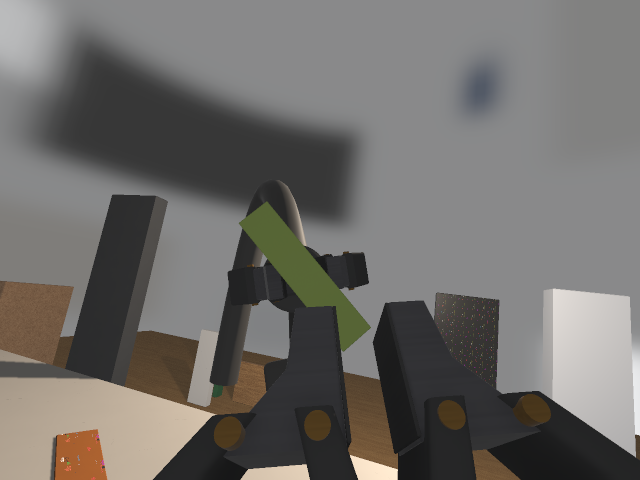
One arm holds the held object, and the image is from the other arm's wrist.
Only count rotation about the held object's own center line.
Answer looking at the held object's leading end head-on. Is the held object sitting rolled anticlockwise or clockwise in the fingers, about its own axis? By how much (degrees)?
31.0° anticlockwise
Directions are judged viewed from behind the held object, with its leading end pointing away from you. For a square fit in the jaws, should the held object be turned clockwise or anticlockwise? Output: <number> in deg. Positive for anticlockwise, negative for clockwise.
31.0
